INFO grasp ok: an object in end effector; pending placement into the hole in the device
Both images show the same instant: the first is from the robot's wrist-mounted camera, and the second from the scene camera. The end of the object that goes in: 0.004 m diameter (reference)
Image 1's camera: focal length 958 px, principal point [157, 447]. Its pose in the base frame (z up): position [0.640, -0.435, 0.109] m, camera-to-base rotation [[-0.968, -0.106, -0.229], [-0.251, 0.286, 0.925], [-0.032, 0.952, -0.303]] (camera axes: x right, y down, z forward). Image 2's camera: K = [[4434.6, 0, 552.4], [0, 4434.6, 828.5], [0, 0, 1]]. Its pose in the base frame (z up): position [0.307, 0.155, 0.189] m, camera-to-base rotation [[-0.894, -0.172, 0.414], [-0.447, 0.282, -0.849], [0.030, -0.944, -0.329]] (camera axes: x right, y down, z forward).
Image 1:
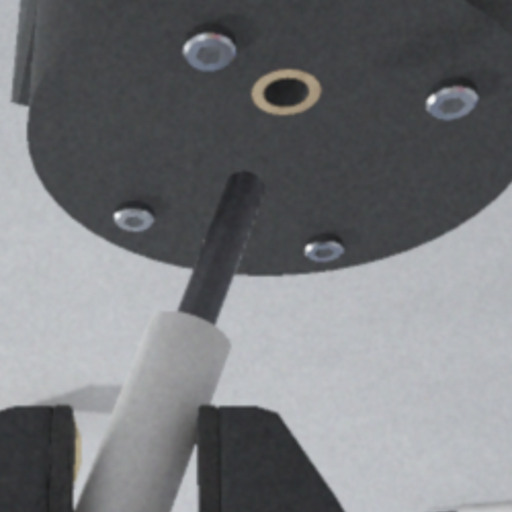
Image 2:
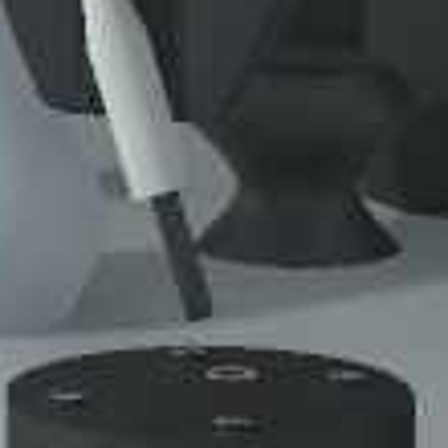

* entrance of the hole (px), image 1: [286, 92]
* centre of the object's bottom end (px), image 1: [248, 180]
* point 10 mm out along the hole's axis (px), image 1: [287, 179]
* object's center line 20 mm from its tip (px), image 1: [183, 352]
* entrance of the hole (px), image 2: [231, 374]
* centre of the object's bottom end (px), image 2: [201, 318]
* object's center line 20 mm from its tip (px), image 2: [158, 176]
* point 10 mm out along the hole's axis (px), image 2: [232, 302]
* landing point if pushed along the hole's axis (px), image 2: [201, 377]
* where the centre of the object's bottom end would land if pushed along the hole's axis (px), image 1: [249, 111]
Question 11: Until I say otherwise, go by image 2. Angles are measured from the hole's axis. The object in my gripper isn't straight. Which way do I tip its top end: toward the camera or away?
Toward the camera.
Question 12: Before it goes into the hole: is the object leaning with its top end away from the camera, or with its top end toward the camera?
away
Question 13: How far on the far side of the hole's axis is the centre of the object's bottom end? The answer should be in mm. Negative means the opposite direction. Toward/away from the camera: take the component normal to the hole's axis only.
-2.1
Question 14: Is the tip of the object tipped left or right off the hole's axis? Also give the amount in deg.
17 degrees right
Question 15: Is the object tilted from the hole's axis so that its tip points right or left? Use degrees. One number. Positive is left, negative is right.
-17
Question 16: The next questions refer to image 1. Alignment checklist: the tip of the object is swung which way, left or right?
right
